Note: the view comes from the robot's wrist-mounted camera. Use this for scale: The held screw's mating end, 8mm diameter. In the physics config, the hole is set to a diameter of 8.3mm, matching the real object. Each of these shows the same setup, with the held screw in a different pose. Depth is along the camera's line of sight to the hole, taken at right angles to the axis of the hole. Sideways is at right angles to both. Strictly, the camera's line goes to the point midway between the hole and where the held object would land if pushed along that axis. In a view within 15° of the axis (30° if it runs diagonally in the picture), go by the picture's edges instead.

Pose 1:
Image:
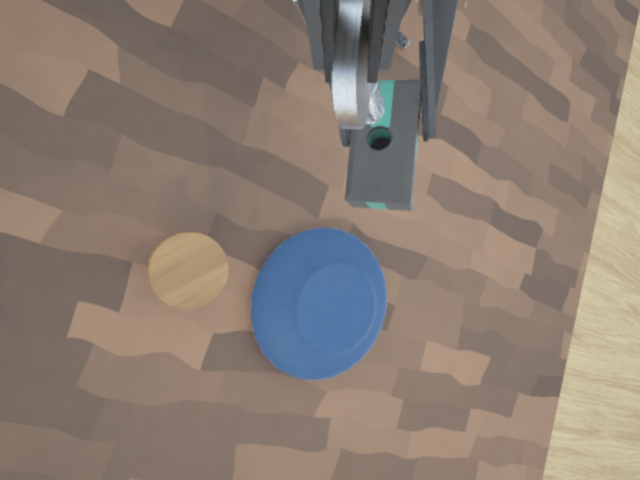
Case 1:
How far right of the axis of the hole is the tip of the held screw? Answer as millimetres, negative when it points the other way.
0.0
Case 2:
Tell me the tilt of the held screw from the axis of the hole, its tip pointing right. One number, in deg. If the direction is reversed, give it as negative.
0
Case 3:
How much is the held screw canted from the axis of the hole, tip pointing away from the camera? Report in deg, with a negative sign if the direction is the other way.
0
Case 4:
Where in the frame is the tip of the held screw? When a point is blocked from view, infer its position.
x=369, y=110

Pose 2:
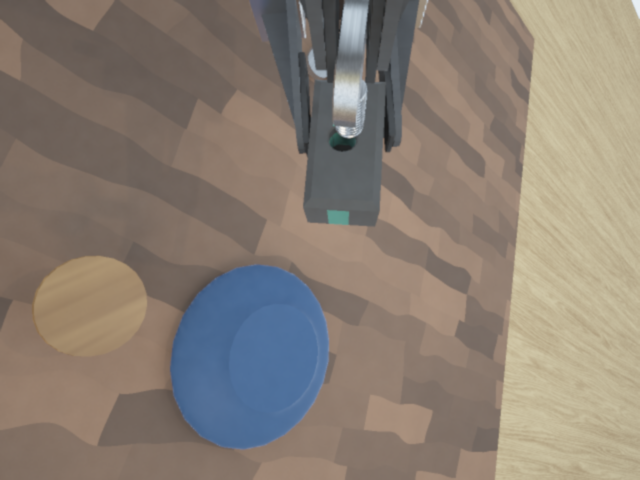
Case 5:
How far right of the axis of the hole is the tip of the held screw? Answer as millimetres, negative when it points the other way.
1.8
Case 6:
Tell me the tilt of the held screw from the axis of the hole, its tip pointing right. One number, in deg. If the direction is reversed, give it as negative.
0
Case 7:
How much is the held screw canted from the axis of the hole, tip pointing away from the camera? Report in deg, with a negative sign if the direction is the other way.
0
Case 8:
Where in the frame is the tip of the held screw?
x=349, y=125

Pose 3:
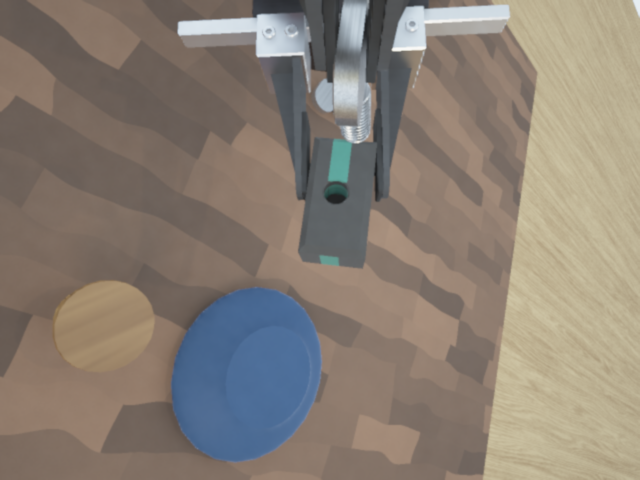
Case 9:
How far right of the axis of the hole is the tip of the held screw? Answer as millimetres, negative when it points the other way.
5.5
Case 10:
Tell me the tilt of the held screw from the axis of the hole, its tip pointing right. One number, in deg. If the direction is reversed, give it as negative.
3
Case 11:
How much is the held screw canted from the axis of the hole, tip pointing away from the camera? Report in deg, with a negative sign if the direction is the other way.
-3
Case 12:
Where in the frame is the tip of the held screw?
x=355, y=131

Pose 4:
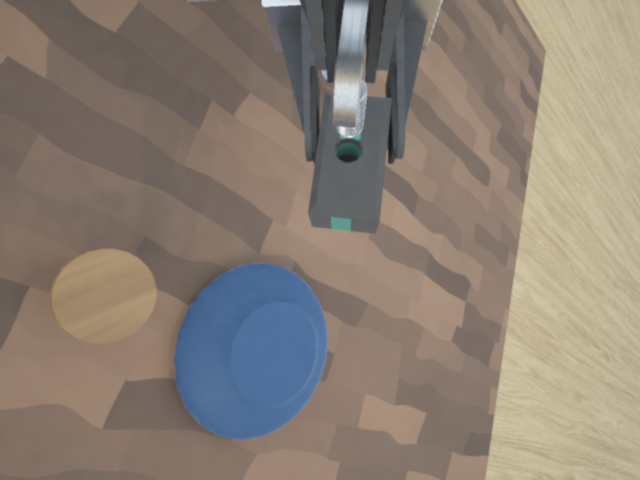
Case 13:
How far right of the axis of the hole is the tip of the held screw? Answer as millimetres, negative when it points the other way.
0.0
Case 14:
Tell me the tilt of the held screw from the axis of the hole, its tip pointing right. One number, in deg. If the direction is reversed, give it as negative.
0
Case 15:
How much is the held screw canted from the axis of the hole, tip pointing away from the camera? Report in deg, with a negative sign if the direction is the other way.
0
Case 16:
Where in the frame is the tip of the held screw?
x=349, y=125

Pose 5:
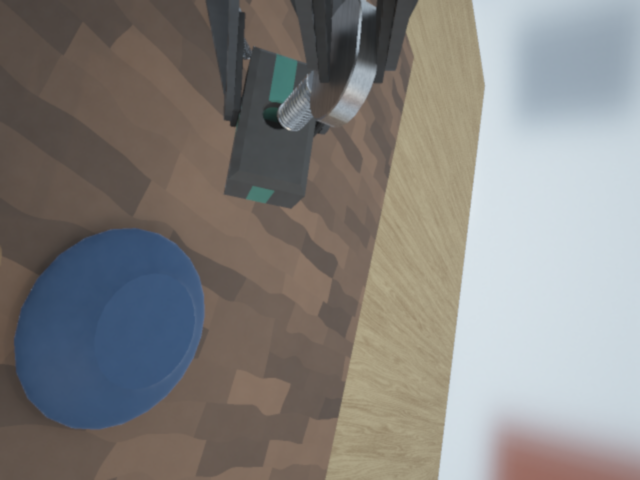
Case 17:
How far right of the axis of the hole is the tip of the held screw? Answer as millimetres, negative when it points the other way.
3.5
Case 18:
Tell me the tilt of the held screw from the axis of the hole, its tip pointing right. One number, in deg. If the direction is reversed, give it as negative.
-10
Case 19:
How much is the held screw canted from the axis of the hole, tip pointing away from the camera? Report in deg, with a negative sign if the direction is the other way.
-7
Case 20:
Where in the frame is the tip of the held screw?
x=290, y=117

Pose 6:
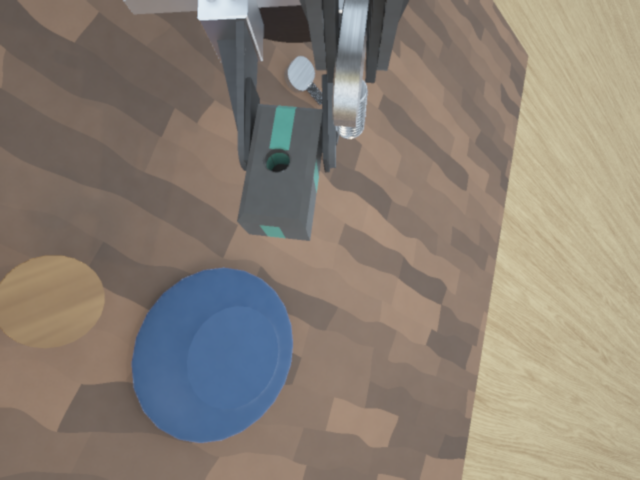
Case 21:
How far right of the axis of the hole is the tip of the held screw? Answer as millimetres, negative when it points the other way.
22.7
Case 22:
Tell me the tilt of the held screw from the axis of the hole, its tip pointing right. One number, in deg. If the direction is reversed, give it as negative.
0
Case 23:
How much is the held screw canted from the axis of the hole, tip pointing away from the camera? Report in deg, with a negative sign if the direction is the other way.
-1
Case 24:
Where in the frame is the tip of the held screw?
x=349, y=126

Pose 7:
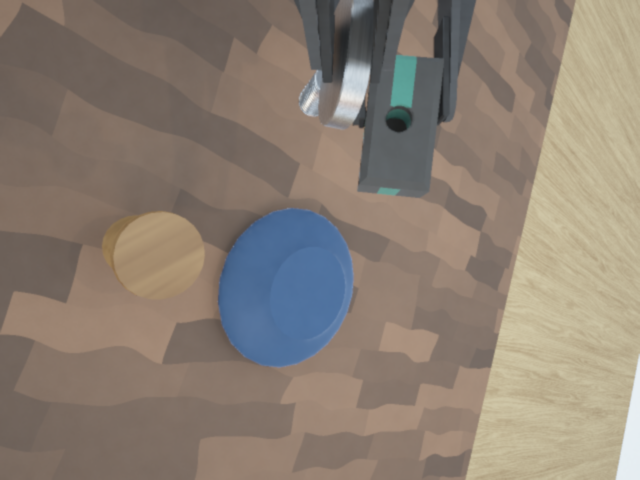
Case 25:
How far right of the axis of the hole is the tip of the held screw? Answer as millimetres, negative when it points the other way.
-25.4
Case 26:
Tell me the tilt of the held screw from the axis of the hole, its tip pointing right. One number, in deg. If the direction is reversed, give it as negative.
-20
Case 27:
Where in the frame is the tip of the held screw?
x=312, y=102

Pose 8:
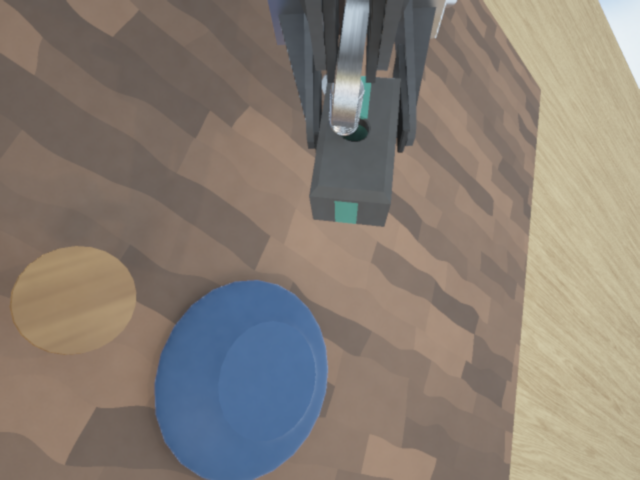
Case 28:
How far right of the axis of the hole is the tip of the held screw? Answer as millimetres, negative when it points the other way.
-3.0
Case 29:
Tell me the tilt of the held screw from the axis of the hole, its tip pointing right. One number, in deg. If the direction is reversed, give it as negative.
-3
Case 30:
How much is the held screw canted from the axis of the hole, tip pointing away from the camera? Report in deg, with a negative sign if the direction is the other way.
8
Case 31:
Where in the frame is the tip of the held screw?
x=343, y=122
